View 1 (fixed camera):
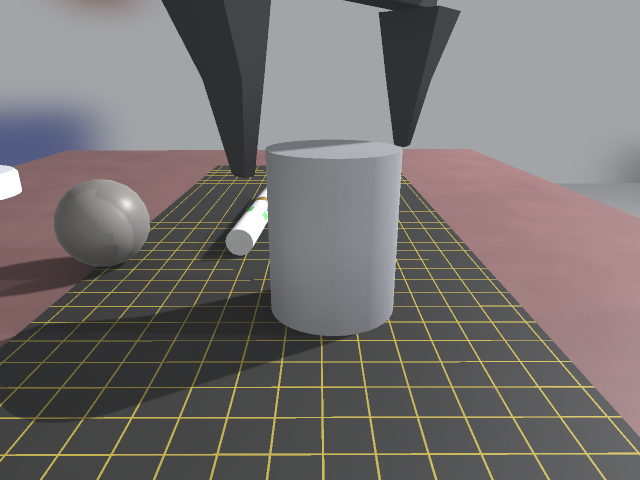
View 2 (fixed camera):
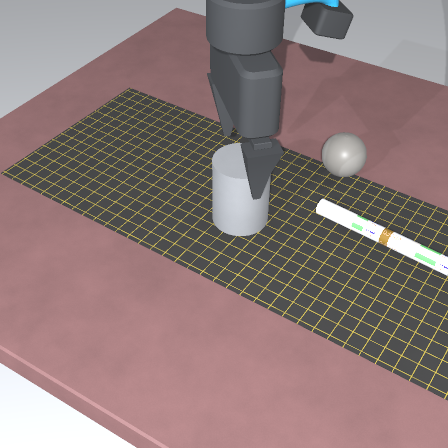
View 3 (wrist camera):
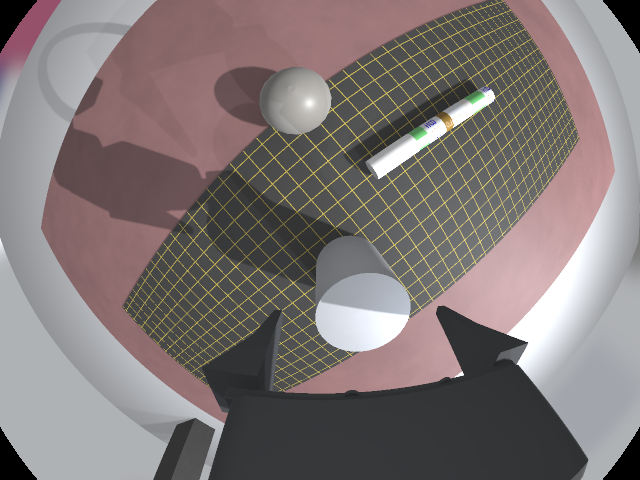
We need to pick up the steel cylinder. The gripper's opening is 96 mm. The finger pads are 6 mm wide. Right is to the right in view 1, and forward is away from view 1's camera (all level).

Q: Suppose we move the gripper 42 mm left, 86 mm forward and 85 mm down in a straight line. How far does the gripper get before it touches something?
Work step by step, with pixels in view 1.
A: Path of the gripper's tip: (337, 158) to (267, 268)
Height above the table: 67 mm to -18 mm
After 101 mm, a finger hits the table at (325, 232).
Answer: About 101 mm
